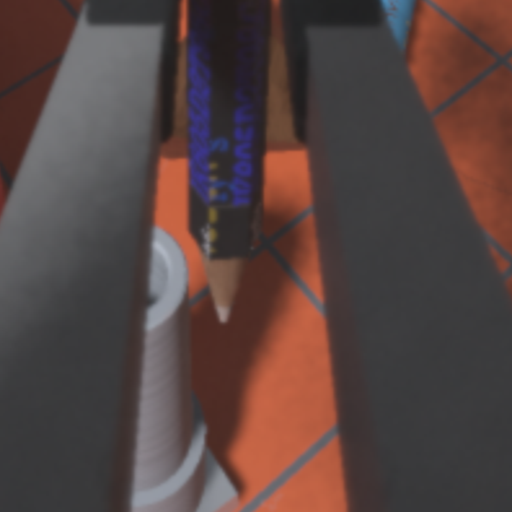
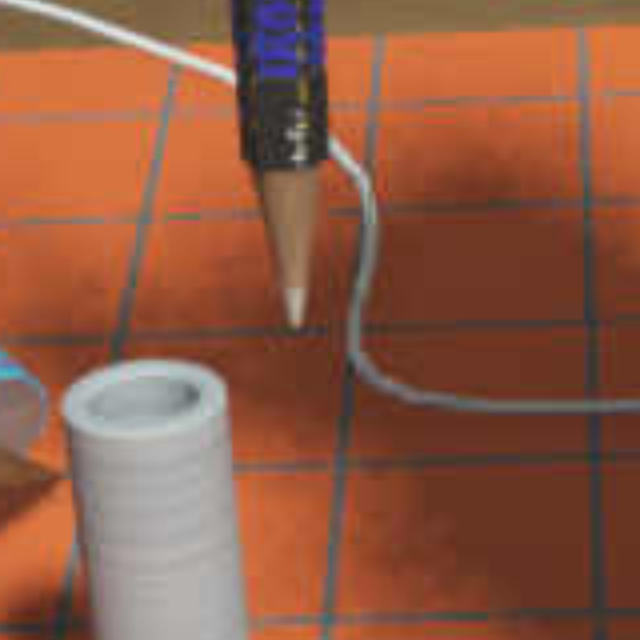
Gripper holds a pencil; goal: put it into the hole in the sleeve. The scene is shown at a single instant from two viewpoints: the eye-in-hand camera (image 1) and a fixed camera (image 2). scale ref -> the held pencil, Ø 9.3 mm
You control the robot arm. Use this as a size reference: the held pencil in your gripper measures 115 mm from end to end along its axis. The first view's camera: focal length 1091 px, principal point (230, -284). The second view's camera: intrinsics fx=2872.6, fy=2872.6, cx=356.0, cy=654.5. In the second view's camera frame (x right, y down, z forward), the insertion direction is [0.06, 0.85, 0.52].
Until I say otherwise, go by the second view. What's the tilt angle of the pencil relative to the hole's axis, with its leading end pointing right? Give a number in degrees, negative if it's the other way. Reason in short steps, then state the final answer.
Leading end at (295, 325)
30 mm back along its center line: (279, 51)
If it were straight, that would be at (273, 51)
The difference has a component of 5.6 px right
At about 10.0 px/mm, that's 5.6 / 10.0 = 0.6 mm
Its back end leans asin(0.6 / 30) = 1° that way, so its leading end points left
Answer: -1
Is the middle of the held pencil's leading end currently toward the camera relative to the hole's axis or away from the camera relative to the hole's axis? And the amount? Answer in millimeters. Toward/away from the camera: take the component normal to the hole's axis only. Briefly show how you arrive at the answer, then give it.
The second view: leading end at (295, 325), hole at (143, 394)
The first view: leading end at (223, 319), hole at (127, 273)
Let g be the gap along the axis, d the offset away from the second view's camera, and s the offset to the right in the second view
s ≈ 16.7 mm
In the second view it looks 5.6 mm out along the axis: 0.9 g + 0.44 d - 0.01 s = 5.6
In the first view it looks 12.3 mm across the axis (right is positive): 0.81 d + 0.58 s = 12.3
Solving: g = 4.8 mm, d = 3.2 mm
Answer: away, 3.2 mm
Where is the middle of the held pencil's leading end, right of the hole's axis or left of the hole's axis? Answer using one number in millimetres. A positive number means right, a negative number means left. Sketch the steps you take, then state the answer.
Leading end at (295, 325), hole at (143, 394)
Gap along the axis ≈ 5.0 mm
Pushed straight in, it lands at (299, 367)
Its miss has a component of 158.0 px right
Scale that way ≈ 9.46 px/mm
Offset = 158.0 / 9.46 = 16.7 mm
Answer: +16.7
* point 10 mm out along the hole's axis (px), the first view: (124, 228)
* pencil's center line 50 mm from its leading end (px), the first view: (228, 48)
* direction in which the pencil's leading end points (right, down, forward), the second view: [0.04, 0.85, 0.52]
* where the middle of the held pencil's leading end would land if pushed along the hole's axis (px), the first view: (224, 341)
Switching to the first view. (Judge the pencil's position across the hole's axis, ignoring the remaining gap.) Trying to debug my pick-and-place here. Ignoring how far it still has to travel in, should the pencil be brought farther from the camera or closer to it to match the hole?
Farther
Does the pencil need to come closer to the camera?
No.
